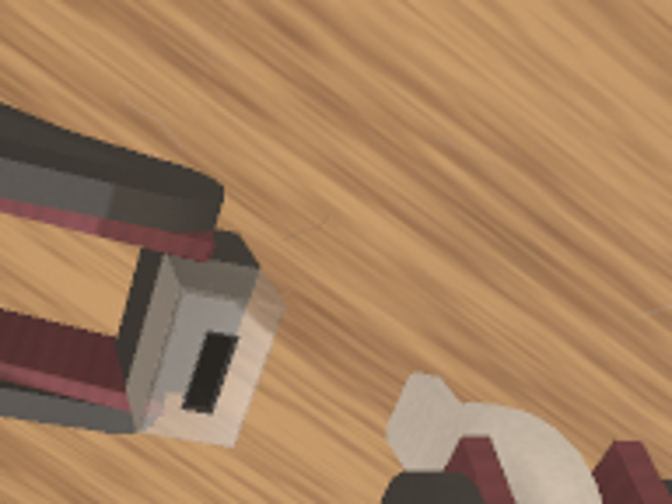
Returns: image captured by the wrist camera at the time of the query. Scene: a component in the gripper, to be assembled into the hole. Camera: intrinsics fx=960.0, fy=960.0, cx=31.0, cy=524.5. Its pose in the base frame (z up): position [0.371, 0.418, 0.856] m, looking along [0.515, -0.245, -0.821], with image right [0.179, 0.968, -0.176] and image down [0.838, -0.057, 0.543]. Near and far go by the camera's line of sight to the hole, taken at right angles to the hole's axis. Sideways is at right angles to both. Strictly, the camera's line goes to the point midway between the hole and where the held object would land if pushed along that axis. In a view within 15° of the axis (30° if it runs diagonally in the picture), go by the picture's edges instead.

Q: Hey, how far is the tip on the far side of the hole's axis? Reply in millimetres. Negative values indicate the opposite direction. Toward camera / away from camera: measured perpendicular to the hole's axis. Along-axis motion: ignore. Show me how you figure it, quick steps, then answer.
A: Tip at (406, 401), hole at (209, 373)
Gap along the axis ≈ 0.8 mm
Pushed straight in, it lands at (403, 397)
Its miss has a component of 118.6 px away from the camera
Scale that way ≈ 8.03 px/mm
Offset = 118.6 / 8.03 = 14.8 mm
Final answer: +14.8

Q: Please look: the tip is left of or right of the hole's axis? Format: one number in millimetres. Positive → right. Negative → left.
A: +15.6

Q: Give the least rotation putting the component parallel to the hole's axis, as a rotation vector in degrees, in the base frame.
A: [-3, 3, 0]

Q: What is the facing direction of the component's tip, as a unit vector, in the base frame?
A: [-0.01, -0.16, -0.99]

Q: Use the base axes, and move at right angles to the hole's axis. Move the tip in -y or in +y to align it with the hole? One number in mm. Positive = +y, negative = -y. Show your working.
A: Move right ≈ -15.6 mm, along [-0.42, 0.90, -0.16]
Move away from the camera ≈ -14.8 mm, along [0.91, 0.40, -0.14]
y: -15.6 × 0.9 + -14.8 × 0.4 = -20.0 mm
Final answer: -20.0

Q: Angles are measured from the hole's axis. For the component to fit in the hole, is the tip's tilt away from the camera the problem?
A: Yes

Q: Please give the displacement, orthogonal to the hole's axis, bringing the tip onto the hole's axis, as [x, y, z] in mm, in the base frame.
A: [-6.9, -19.8, 4.5]

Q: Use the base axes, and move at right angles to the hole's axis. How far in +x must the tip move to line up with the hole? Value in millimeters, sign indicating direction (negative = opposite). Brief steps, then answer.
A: Move right ≈ -15.6 mm, along [-0.42, 0.90, -0.16]
Move away from the camera ≈ -14.8 mm, along [0.91, 0.40, -0.14]
x: -15.6 × -0.42 + -14.8 × 0.91 = -6.9 mm
Final answer: -6.9
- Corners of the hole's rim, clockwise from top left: (209, 334), (234, 339), (209, 410), (185, 406)
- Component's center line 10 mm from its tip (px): (438, 445)
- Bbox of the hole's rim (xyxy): [185, 334, 234, 410]
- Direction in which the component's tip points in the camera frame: [0.02, -0.54, 0.84]
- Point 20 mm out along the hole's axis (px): (252, 475)
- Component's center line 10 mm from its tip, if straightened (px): (442, 449)
